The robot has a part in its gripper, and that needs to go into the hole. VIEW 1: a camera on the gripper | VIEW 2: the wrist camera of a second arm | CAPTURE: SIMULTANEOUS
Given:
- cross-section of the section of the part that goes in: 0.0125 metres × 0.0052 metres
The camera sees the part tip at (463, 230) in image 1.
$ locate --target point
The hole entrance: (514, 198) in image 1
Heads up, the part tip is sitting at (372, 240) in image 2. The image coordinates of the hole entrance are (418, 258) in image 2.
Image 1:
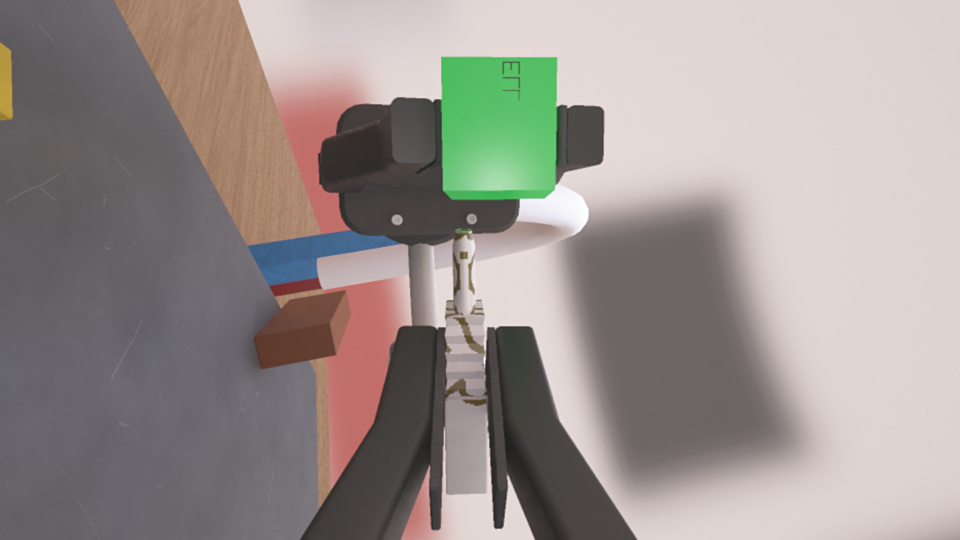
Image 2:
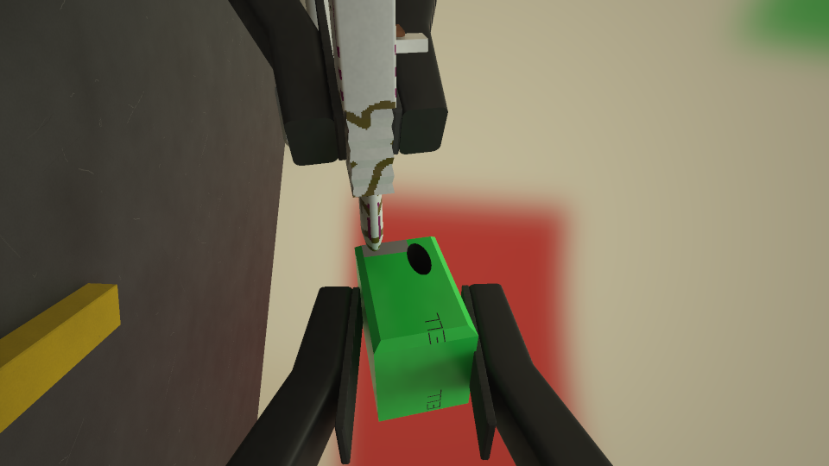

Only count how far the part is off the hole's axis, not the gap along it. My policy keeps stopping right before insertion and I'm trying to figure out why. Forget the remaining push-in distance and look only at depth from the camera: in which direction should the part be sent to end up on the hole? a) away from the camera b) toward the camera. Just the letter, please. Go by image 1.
a
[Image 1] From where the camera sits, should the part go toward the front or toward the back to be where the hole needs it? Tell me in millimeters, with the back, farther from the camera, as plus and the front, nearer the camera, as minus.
+2 mm
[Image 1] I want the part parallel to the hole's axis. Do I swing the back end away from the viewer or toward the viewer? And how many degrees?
2 degrees toward
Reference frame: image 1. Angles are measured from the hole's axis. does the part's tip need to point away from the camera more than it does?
yes
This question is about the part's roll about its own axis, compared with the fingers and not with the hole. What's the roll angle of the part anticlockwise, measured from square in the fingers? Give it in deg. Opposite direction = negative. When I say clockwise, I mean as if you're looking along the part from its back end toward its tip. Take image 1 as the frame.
0
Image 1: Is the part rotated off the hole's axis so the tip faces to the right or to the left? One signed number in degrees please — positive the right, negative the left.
0
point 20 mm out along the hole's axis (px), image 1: (514, 284)
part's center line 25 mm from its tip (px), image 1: (464, 335)
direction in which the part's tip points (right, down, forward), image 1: [-0.01, -0.98, -0.19]
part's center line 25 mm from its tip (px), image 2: (367, 149)
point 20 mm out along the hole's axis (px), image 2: (420, 193)
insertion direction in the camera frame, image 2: [-0.01, 0.81, 0.59]
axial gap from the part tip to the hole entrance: 7 mm
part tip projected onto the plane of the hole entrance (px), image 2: (373, 261)
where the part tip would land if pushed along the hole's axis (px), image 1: (463, 199)
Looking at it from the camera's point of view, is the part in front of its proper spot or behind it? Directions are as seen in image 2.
front
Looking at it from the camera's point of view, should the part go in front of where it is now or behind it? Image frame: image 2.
behind
